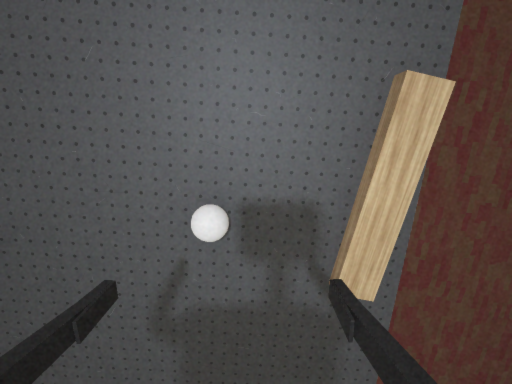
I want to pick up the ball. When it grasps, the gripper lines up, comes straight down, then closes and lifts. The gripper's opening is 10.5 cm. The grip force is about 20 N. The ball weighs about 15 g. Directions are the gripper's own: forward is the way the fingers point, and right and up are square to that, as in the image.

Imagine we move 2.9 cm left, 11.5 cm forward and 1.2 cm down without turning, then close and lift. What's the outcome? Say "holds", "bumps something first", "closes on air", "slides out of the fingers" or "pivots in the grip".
holds

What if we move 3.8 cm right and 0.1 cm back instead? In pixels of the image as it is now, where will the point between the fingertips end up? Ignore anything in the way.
[299, 289]

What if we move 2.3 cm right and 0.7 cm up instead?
[268, 276]
